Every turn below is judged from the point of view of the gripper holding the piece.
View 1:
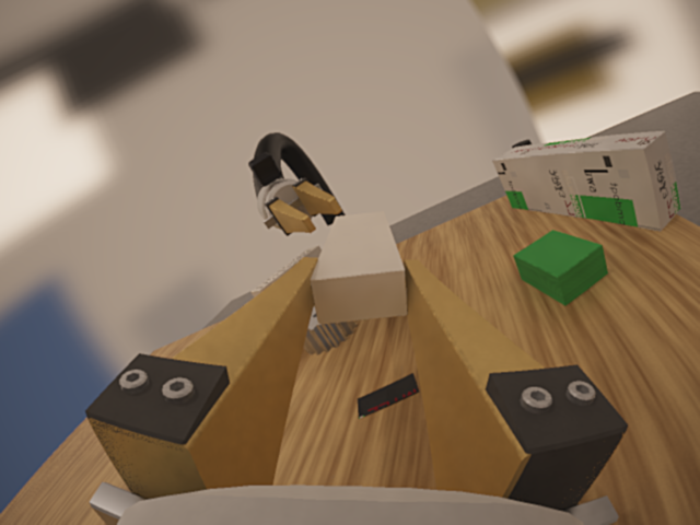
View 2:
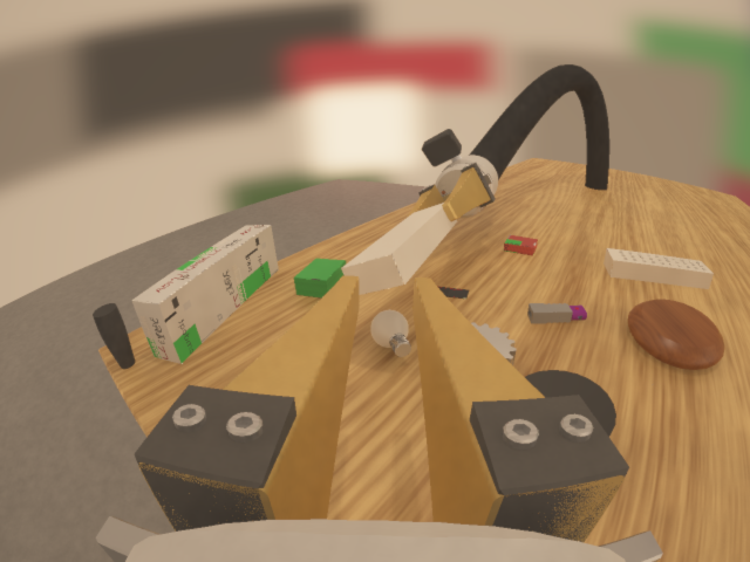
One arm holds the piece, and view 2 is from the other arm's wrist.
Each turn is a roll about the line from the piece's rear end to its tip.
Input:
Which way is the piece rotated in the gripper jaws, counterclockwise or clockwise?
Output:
counterclockwise
